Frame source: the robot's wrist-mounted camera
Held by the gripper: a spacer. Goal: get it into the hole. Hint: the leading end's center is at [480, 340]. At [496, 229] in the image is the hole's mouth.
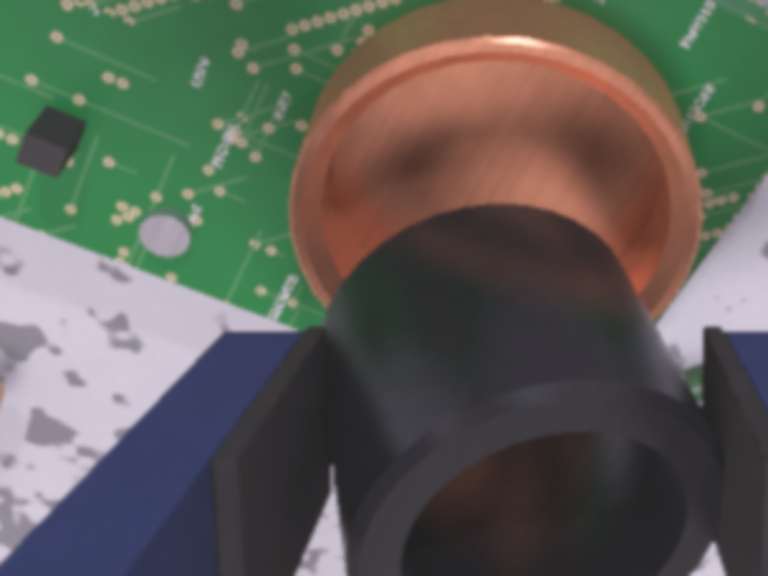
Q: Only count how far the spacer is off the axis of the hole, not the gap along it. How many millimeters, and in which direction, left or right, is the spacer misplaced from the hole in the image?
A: 1.5 mm, left
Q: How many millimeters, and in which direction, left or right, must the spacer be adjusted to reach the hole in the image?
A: 1.5 mm, right
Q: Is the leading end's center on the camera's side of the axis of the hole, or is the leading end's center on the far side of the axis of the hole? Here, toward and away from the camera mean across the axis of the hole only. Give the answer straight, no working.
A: far side
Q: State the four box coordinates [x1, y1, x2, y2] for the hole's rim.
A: [318, 69, 672, 364]
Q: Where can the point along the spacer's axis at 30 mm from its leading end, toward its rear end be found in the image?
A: [545, 536]
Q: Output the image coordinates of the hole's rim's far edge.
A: [492, 365]
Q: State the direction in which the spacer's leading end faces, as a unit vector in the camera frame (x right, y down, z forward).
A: [-0.25, -0.51, 0.82]
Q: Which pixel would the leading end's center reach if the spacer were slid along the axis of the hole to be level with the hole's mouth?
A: [482, 301]
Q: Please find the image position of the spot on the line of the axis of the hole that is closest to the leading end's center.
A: [496, 266]
